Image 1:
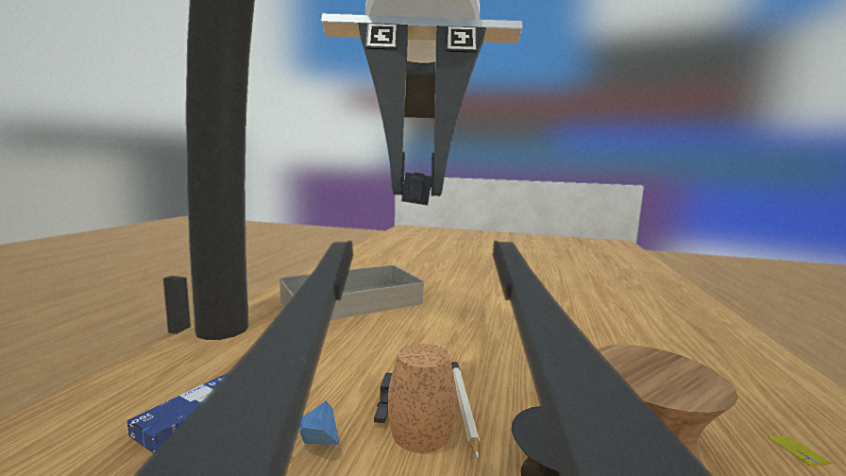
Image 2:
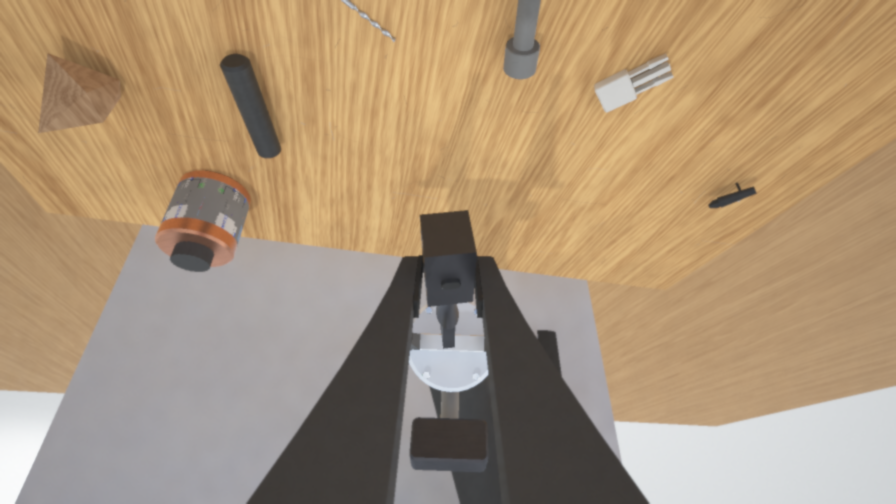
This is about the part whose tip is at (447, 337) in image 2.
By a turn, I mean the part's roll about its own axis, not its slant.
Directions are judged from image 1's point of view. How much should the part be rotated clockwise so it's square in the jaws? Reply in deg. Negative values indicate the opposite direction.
-7
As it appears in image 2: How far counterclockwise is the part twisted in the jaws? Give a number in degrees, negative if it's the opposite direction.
+7
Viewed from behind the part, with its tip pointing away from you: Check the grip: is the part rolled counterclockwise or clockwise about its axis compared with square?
counterclockwise
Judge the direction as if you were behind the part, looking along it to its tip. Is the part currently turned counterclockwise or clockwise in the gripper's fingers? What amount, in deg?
7° counterclockwise
